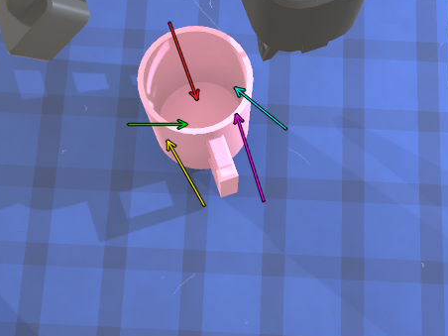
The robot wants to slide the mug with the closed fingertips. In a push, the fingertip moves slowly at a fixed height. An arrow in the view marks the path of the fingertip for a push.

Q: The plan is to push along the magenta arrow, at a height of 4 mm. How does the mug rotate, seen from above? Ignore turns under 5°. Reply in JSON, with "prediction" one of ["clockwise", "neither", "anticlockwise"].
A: {"prediction": "anticlockwise"}
